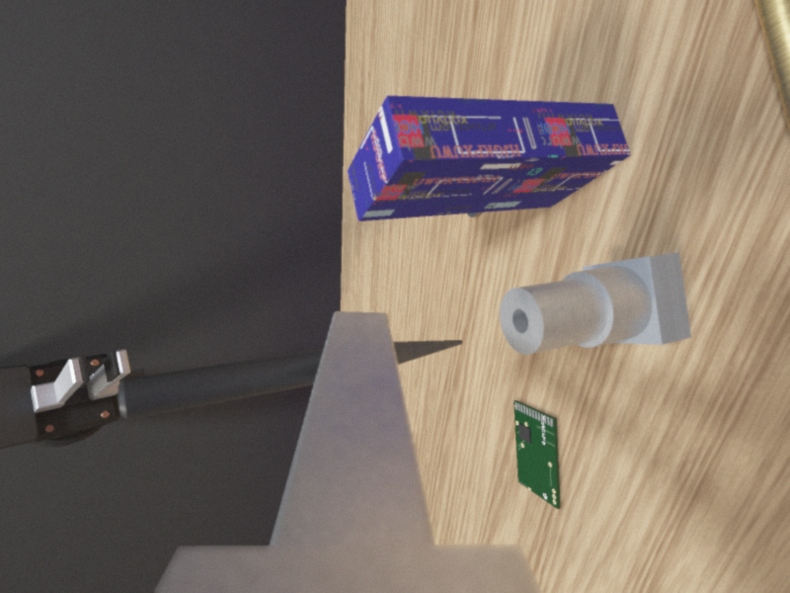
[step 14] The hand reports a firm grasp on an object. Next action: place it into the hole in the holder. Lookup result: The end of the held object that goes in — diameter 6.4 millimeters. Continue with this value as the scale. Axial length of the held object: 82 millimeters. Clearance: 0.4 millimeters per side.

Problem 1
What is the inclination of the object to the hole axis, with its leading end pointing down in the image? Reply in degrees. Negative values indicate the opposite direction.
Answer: 1
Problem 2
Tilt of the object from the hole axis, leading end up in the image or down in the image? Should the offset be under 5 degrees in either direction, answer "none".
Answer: none
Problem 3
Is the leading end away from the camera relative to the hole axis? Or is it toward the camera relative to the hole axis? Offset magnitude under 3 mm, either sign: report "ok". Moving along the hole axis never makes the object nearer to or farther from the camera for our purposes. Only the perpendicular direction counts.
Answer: ok
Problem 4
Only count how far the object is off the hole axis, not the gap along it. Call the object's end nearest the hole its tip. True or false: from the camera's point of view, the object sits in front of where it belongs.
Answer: False
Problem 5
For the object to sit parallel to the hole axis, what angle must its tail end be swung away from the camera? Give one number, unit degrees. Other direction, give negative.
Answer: 6
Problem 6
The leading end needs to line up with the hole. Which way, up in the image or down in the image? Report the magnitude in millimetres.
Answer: up, 3 mm
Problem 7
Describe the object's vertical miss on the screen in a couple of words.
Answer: Too far down
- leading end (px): (461, 342)
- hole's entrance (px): (520, 321)
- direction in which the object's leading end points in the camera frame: [0.87, -0.09, 0.48]
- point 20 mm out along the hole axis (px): (460, 332)
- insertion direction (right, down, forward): [0.91, -0.13, 0.39]
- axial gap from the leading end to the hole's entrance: 19 mm
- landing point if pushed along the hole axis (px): (518, 330)
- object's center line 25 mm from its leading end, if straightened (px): (377, 358)
